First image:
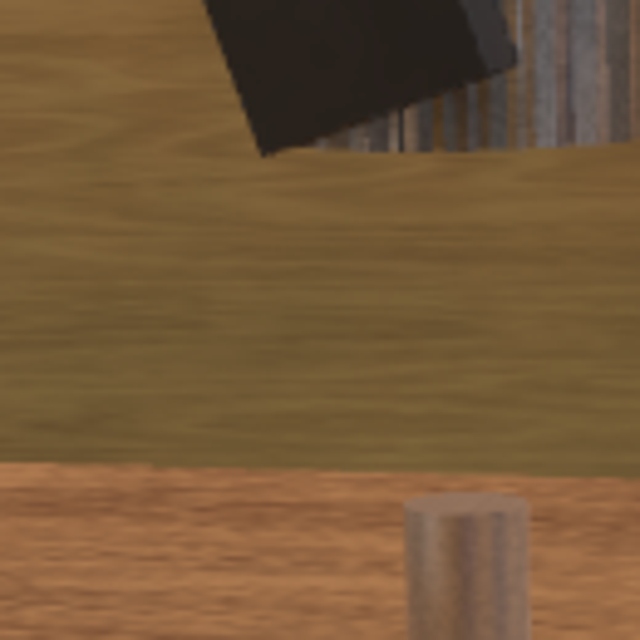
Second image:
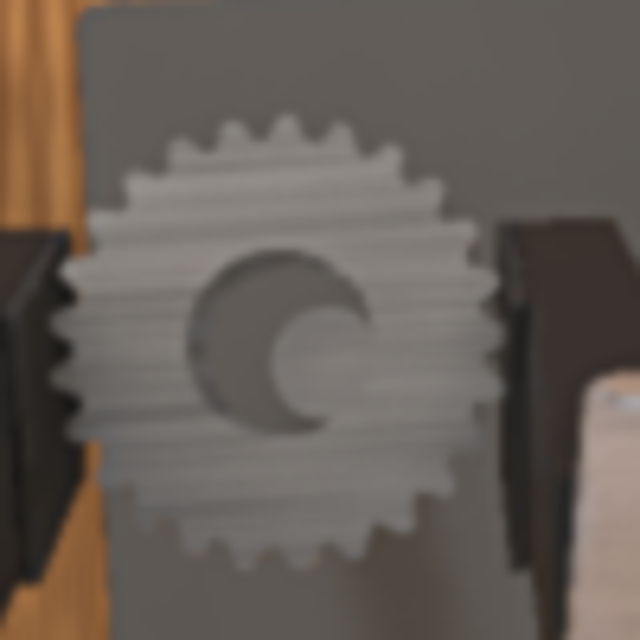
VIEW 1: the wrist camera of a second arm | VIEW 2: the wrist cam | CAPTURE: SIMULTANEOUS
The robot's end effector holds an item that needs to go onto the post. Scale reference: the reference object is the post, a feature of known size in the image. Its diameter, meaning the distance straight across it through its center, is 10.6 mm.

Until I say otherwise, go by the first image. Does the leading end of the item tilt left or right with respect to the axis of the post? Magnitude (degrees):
0 degrees

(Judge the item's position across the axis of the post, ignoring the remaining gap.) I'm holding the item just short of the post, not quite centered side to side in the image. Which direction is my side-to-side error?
Rightward.

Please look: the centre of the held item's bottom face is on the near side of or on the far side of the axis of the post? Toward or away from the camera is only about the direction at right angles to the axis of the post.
Far side

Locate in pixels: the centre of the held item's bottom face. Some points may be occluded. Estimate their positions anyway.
(464, 136)

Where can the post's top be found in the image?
(465, 503)

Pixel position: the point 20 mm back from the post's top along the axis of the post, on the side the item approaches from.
(460, 269)

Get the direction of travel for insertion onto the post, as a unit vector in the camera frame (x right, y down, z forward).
[0.03, 0.99, 0.14]

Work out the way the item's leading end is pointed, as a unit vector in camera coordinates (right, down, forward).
[0.03, 0.99, 0.14]

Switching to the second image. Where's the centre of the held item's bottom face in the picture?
(294, 350)

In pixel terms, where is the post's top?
(328, 364)

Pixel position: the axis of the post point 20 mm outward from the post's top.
(317, 358)

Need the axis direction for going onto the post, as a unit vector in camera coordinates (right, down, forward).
[-0.06, 0.06, 1.00]

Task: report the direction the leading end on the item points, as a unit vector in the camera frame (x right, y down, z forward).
[-0.06, 0.06, 1.00]

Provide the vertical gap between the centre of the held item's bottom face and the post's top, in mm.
31.1 mm

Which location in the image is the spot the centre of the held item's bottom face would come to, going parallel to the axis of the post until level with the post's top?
(314, 361)

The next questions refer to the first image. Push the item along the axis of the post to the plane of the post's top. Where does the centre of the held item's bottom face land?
(472, 500)
